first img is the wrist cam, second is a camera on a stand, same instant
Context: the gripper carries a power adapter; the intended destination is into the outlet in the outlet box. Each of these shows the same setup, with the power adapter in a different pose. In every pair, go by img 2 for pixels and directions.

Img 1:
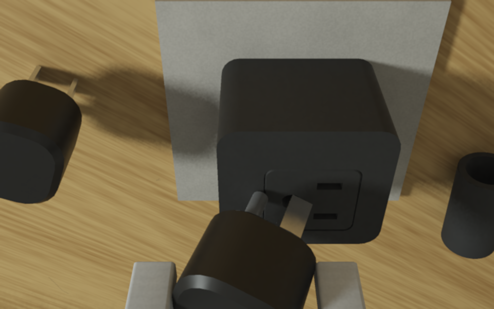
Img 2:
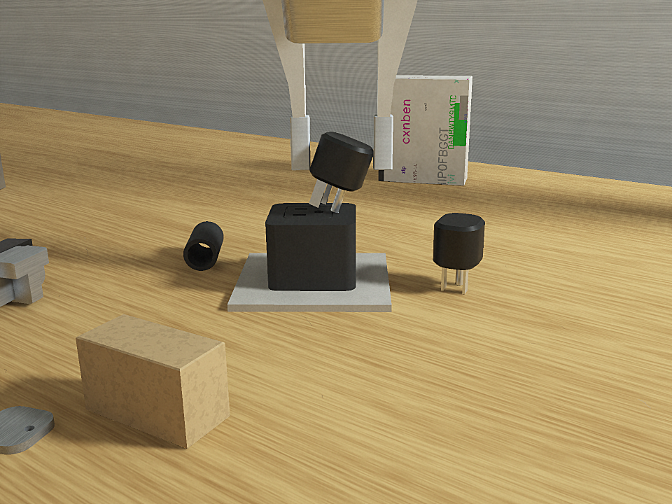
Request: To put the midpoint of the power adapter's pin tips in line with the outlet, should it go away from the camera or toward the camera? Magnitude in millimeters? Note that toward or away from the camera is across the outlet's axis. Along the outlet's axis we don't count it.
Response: away, 1.8 mm
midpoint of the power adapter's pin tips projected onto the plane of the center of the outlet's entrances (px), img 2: (325, 212)
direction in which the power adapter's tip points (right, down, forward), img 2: [-0.33, 0.89, 0.31]

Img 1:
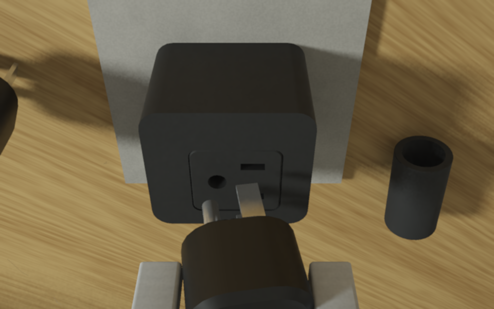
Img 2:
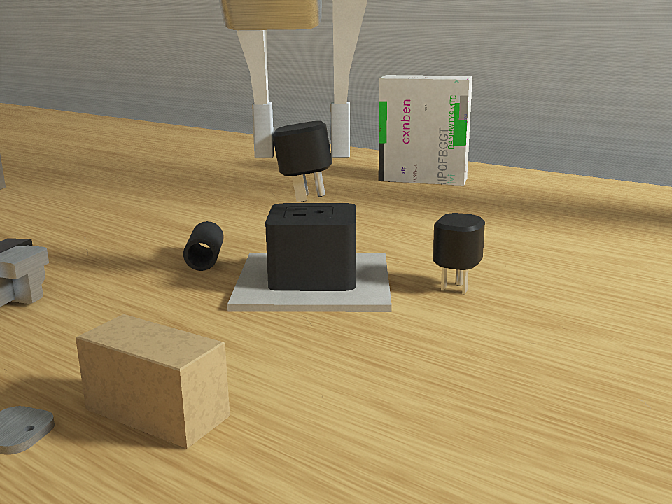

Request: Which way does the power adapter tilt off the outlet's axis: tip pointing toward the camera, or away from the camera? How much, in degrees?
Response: toward, 1°

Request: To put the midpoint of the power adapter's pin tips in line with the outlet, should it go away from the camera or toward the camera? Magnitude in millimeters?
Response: away, 0.4 mm
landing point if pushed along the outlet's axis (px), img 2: (311, 211)
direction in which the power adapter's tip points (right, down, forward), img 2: [0.17, 0.93, 0.31]

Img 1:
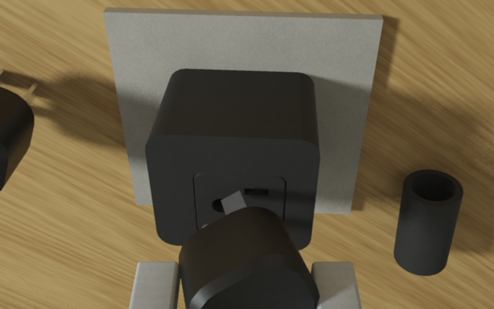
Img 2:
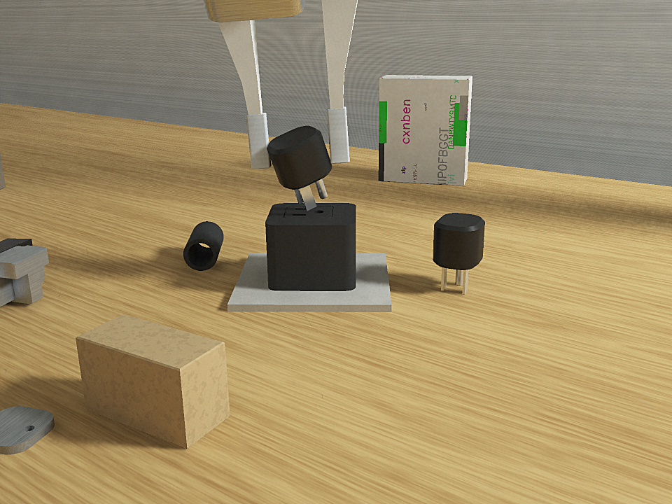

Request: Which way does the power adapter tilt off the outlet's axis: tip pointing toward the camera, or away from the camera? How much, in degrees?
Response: away, 12°

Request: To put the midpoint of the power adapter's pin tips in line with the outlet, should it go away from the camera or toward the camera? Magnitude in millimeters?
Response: away, 0.2 mm
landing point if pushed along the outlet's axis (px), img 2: (315, 211)
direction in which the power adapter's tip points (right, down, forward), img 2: [0.29, 0.82, 0.50]

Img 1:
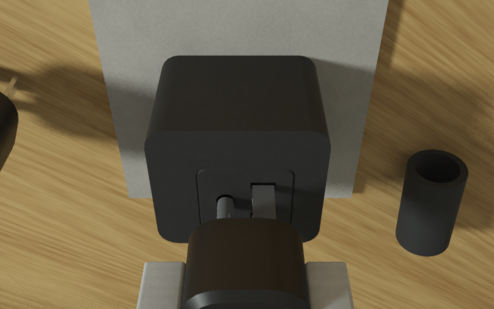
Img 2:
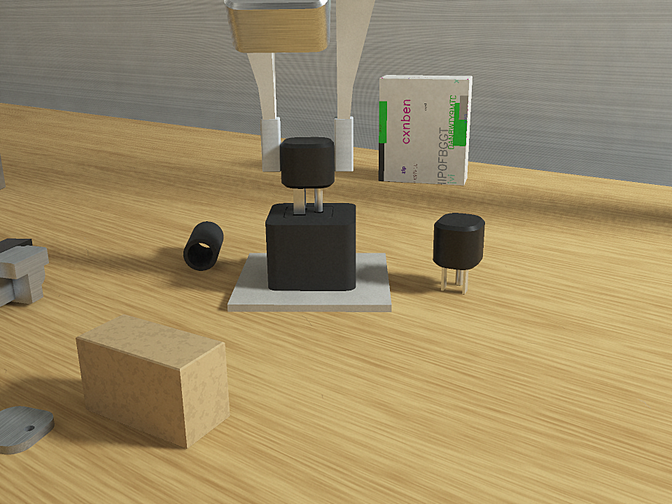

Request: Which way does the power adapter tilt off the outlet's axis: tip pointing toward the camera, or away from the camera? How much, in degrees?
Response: 0°

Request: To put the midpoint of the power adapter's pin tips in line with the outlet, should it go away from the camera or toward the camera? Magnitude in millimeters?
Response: 0.0 mm
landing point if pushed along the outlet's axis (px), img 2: (308, 211)
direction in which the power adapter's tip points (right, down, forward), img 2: [0.01, 0.95, 0.33]
